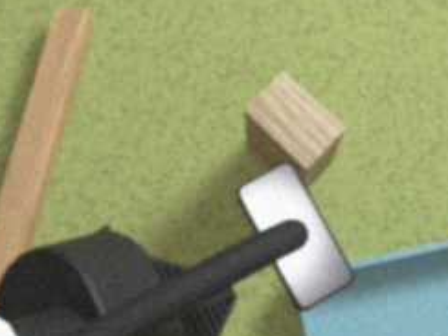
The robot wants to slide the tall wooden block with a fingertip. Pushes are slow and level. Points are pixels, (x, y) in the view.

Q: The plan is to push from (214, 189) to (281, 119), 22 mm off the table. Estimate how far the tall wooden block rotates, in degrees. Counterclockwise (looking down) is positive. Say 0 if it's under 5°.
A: -47
